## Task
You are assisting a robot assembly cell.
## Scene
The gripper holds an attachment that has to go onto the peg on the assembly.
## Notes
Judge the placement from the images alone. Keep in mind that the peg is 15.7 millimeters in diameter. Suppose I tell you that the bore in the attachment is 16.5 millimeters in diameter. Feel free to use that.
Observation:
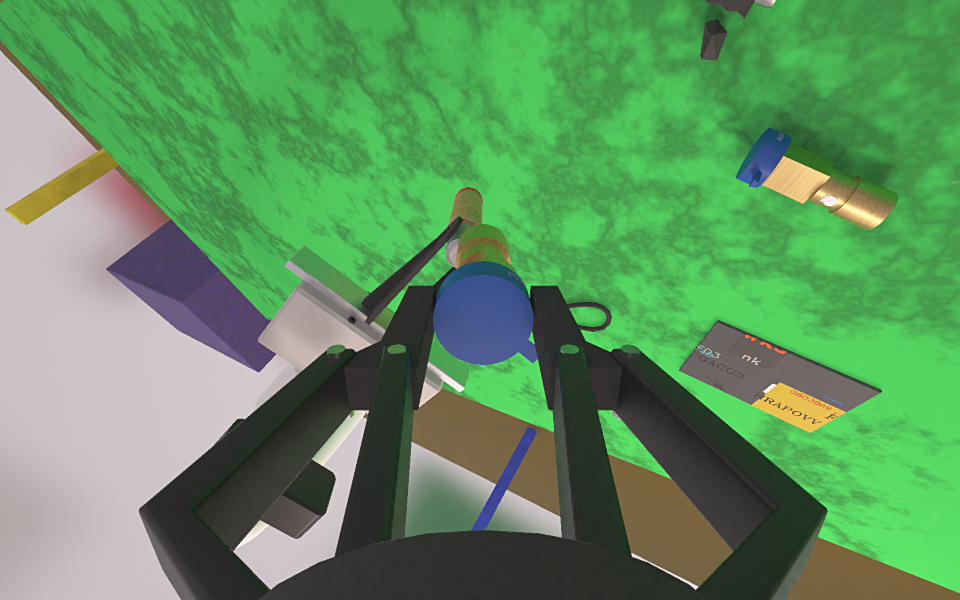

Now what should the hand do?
Shift the attachment 10.4 mm left and 4.4 mm away from the camera. Then guide it straight on.
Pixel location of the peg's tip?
(461, 255)
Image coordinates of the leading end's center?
(483, 248)
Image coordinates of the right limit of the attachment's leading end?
(508, 250)
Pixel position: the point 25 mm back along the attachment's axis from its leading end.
(483, 266)
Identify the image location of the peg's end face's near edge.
(462, 243)
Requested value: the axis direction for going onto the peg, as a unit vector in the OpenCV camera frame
[0.00, -0.41, 0.91]
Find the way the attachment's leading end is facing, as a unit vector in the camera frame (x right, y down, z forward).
[0.00, -0.41, 0.91]
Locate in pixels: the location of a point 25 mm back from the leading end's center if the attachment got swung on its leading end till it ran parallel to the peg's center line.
(483, 266)
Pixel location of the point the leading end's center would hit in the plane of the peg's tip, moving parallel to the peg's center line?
(483, 248)
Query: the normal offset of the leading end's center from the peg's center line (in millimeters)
11.3
